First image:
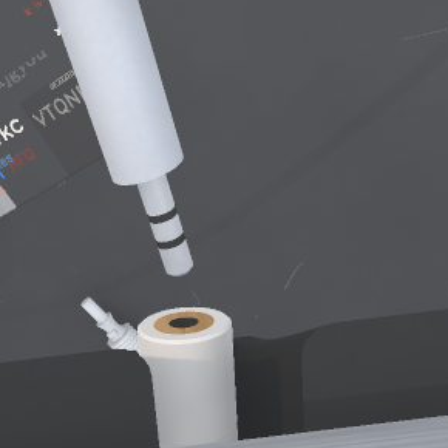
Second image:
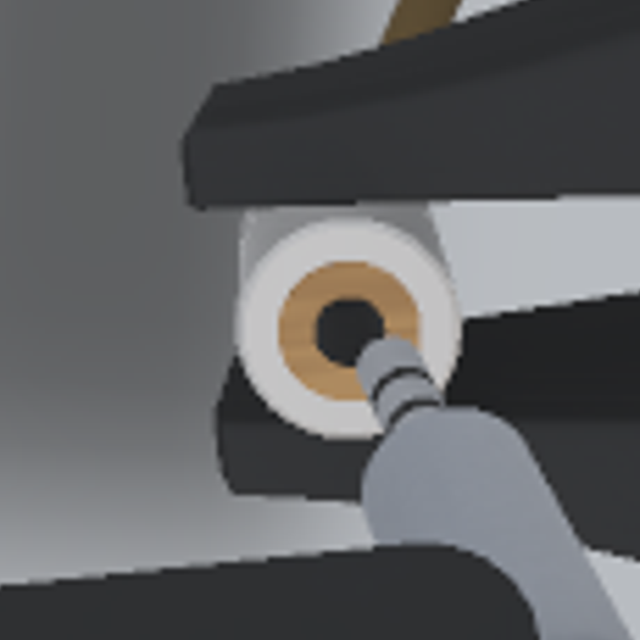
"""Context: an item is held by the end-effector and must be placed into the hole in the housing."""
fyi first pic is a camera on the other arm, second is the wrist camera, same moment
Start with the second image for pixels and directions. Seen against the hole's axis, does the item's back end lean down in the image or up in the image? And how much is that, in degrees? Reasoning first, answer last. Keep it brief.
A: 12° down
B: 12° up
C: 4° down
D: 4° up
Leading end at [387, 362]
10 mm back along its center line: [429, 449]
If it were straight, that would be at [395, 412]
The difference has a component of 39.5 px down in the image
At about 19.43 px/mm, that's 39.5 / 19.43 = 2.0 mm
Its back end leans asin(2.0 / 10) = 12° that way, so its leading end points up in the image
=> A

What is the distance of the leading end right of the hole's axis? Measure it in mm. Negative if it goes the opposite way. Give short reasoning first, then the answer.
Leading end at [387, 362], hole at [349, 331]
Gap along the axis ≈ 7.6 mm
Pushed straight in, it lands at [381, 328]
Its miss has a component of 32.0 px right
Scale that way ≈ 17.97 px/mm
Offset = 32.0 / 17.97 = 1.8 mm
=> +1.8

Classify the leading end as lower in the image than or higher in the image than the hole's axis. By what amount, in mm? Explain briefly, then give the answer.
Leading end at [387, 362], hole at [349, 331]
Gap along the axis ≈ 7.6 mm
Pushed straight in, it lands at [381, 328]
Its miss has a component of 2.7 px up in the image
Scale that way ≈ 17.59 px/mm
Offset = 2.7 / 17.59 = 0.2 mm
=> Higher, 0.2 mm
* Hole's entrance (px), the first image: [183, 322]
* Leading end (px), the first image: [180, 271]
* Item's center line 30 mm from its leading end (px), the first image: [101, 24]
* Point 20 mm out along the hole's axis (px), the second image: [361, 429]
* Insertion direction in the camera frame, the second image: [-0.06, -0.35, 0.94]
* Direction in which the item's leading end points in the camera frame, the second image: [-0.22, -0.52, 0.82]
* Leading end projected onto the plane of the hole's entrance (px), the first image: [185, 327]
